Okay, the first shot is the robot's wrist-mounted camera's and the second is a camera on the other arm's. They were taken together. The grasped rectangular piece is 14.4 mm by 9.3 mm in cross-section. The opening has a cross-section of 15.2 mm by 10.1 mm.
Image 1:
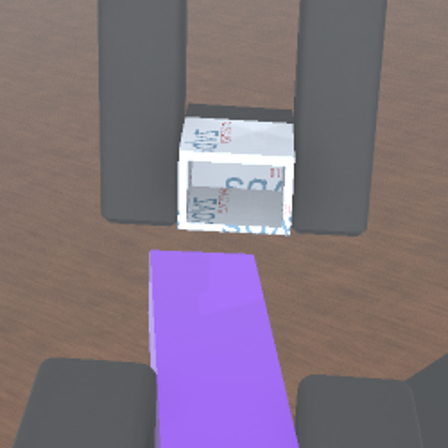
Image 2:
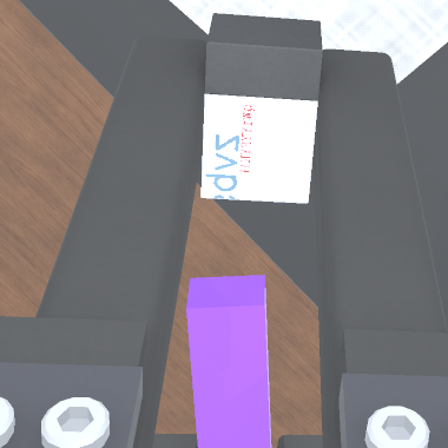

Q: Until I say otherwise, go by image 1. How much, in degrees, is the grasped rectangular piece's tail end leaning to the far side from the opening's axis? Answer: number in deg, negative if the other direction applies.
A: -1
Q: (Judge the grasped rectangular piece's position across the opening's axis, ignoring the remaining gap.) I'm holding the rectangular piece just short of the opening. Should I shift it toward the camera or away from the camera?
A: I should shift it toward the camera.
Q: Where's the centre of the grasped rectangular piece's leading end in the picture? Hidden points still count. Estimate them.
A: (200, 283)
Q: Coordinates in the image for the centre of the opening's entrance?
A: (235, 194)
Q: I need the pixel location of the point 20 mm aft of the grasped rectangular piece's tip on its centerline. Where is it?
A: (208, 340)
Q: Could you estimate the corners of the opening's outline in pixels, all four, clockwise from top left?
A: (187, 160), (285, 166), (282, 227), (186, 222)
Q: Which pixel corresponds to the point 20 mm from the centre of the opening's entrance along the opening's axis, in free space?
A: (232, 238)
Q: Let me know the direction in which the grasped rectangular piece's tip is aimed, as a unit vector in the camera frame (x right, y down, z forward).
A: [-0.15, -0.47, 0.87]
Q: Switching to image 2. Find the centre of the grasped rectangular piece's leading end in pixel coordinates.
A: (226, 291)
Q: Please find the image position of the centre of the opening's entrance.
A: (256, 182)
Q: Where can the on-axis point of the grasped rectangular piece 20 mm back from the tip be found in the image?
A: (231, 373)
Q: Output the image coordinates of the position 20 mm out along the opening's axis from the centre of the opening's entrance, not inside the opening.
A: (249, 275)
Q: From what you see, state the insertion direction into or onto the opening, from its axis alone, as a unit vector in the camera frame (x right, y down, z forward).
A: [0.11, -0.90, -0.43]
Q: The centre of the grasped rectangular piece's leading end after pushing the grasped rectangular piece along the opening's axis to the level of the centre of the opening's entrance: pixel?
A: (233, 168)
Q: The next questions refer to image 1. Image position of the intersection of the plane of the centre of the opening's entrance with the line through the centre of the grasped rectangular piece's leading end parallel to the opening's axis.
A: (208, 219)
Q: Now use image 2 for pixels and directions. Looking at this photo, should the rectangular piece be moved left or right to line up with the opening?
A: It should be moved right.
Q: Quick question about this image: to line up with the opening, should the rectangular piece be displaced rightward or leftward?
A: It should be displaced rightward.
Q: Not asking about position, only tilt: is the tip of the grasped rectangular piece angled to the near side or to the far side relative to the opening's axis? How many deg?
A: 1 deg to the far side
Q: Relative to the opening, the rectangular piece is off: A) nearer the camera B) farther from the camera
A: B
